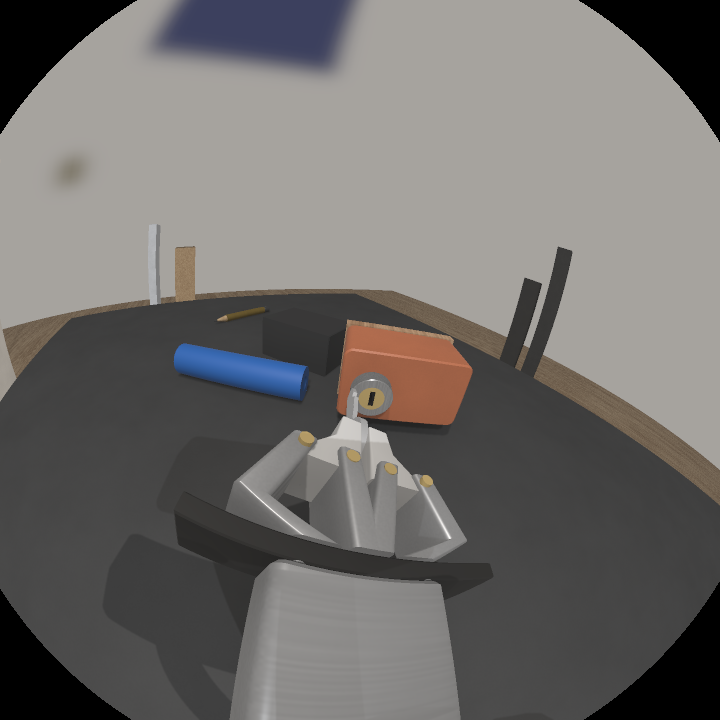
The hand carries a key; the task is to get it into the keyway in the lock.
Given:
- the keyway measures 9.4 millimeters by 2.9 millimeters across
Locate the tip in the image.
(352, 390)
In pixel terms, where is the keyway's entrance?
(371, 398)
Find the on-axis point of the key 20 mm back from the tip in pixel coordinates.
(352, 412)
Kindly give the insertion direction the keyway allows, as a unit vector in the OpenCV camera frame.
[0.00, -0.43, 0.90]
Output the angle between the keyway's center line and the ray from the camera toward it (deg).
33.5 degrees
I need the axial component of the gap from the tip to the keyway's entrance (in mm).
3 mm
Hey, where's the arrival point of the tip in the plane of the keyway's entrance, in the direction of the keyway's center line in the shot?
(353, 387)
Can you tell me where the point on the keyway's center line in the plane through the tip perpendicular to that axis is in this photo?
(371, 402)
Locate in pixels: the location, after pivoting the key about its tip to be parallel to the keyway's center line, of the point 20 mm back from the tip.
(352, 412)
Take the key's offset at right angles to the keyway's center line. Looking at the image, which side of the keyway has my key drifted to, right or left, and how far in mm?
Left, 10 mm
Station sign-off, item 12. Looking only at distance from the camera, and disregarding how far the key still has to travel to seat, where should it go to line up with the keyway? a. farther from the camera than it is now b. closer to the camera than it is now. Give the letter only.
a
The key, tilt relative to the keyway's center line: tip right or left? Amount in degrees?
0.0 degrees
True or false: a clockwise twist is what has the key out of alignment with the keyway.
True
